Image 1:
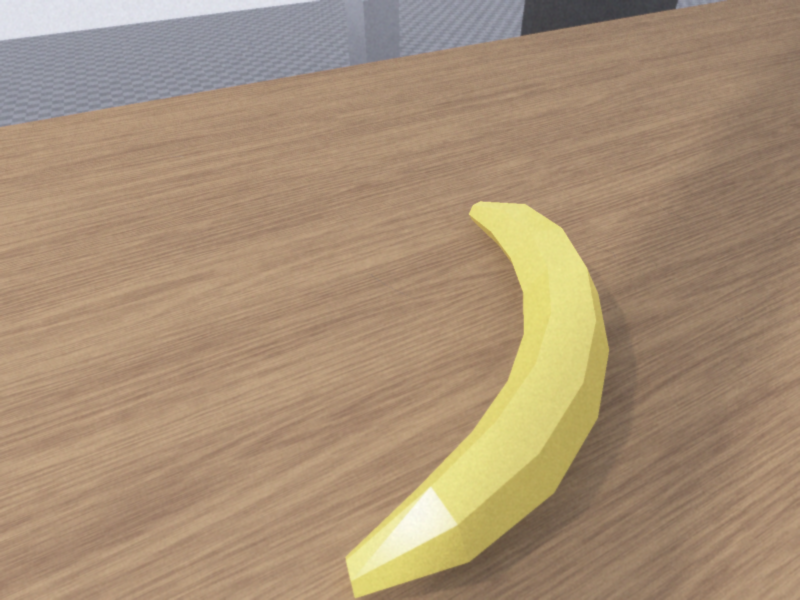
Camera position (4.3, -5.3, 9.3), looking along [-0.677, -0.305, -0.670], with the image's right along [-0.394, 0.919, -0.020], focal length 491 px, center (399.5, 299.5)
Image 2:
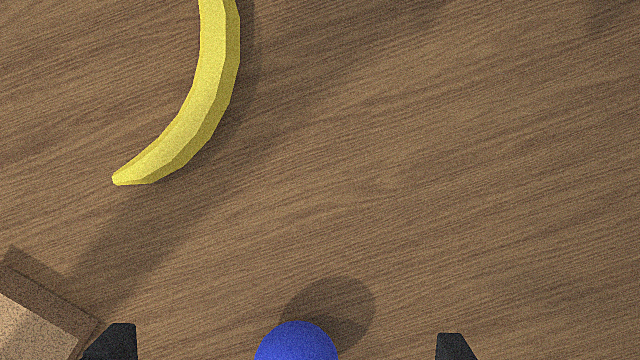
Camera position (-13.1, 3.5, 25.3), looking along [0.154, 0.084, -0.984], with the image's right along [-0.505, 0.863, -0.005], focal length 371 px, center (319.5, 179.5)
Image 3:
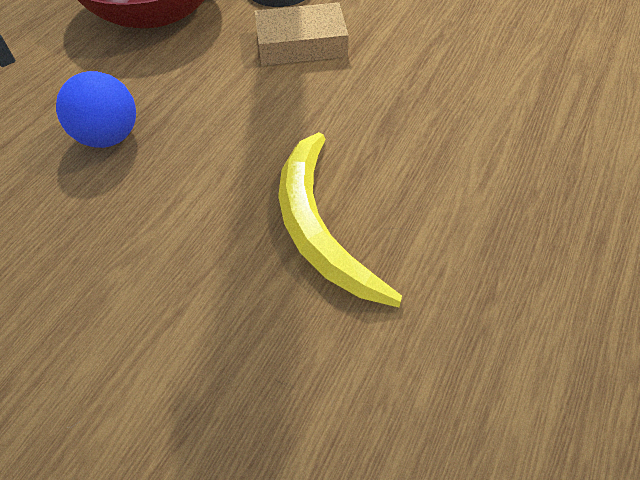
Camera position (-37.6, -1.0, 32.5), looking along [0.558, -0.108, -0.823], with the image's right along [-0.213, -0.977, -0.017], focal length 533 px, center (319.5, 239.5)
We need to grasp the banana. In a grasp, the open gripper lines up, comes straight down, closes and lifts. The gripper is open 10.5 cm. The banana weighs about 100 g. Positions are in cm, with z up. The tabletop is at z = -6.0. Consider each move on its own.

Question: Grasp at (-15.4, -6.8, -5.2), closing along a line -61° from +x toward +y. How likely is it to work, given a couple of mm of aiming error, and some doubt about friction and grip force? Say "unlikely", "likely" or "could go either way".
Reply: likely

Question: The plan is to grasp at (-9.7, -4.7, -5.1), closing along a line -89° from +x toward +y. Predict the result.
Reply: It's held firmly, and lifts cleanly.
